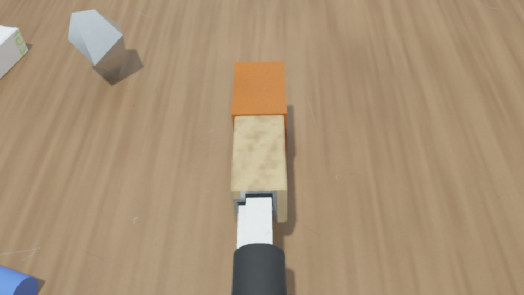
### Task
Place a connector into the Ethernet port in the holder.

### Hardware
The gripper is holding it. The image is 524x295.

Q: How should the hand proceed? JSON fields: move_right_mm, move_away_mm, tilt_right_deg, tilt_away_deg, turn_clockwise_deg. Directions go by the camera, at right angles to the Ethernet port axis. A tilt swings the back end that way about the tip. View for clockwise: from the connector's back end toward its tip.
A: {"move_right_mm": 0.0, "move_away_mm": 0.2, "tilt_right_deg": 0, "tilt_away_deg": 0, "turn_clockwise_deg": 0}

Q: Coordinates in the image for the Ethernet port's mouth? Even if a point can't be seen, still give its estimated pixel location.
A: [259, 207]

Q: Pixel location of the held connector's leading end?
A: [259, 210]

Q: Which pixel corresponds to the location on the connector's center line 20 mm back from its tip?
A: [259, 277]

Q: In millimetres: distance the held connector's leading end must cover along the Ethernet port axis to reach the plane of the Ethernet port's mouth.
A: 1.2 mm

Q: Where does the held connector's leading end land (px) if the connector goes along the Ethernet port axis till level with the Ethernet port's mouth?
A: [259, 206]

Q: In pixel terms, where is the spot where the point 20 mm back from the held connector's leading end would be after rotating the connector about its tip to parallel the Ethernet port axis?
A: [259, 277]

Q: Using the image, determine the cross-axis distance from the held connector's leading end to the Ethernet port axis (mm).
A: 0.2 mm
